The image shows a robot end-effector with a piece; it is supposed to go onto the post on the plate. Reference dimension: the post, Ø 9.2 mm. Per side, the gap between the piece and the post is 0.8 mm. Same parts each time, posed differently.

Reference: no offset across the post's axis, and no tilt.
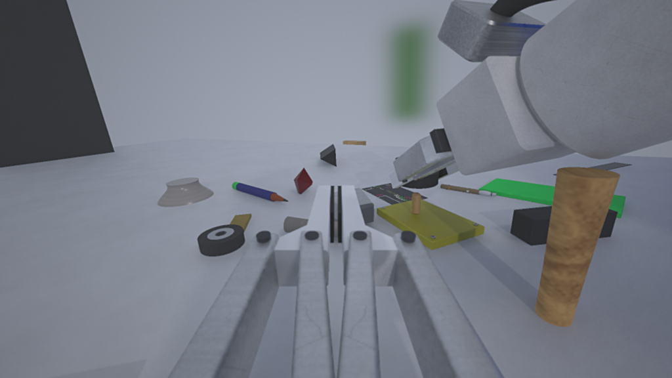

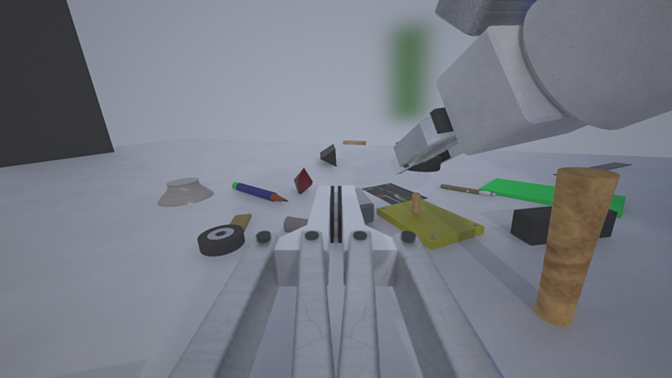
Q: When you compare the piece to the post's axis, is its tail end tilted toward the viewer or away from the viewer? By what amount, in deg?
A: 4° away
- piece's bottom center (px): (418, 168)
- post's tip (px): (416, 193)

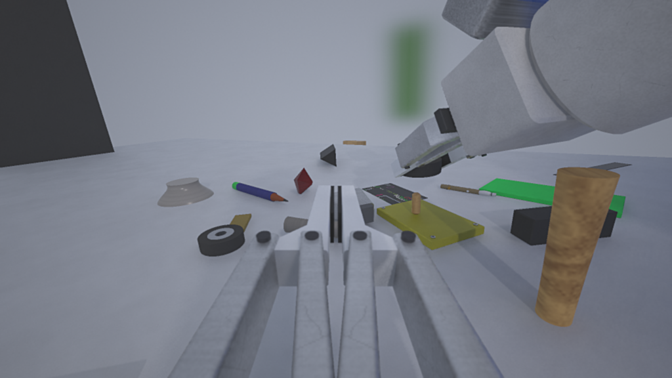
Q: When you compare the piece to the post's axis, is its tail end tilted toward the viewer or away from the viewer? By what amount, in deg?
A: 2° toward
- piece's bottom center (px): (419, 172)
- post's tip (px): (416, 193)
